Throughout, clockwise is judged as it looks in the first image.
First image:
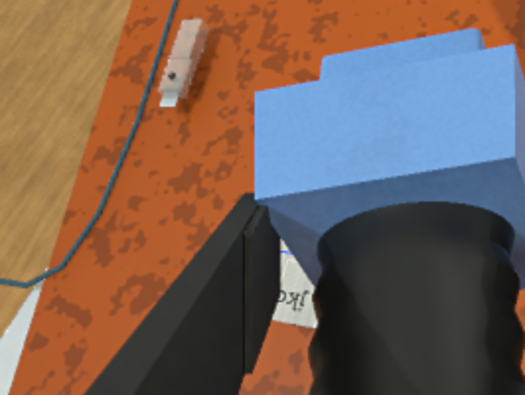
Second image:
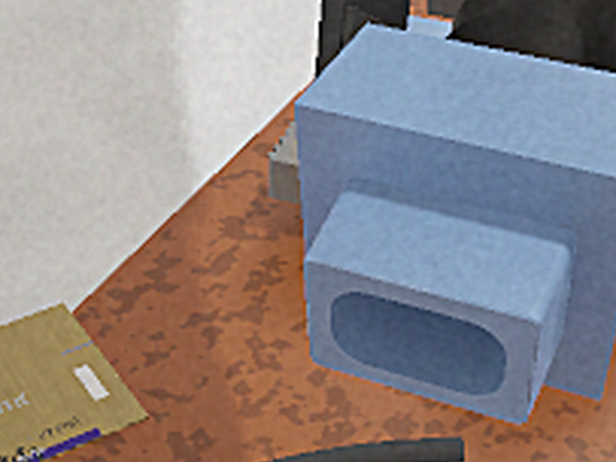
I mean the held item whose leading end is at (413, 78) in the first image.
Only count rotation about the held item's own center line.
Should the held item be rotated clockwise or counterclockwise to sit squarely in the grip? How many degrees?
clockwise, 15°

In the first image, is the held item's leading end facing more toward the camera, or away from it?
away
